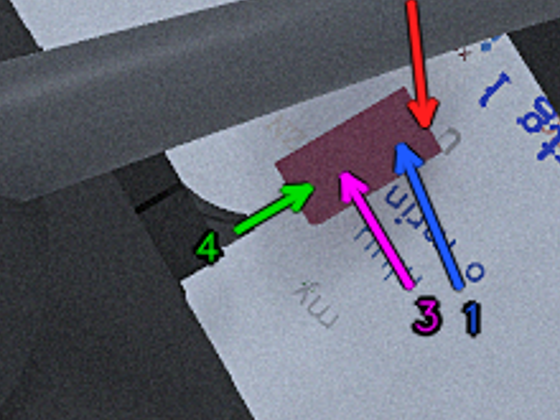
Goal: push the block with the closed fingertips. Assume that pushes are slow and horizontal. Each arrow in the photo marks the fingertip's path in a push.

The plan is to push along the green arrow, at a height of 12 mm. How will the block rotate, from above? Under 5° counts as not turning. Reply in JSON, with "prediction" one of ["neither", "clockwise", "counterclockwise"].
{"prediction": "neither"}
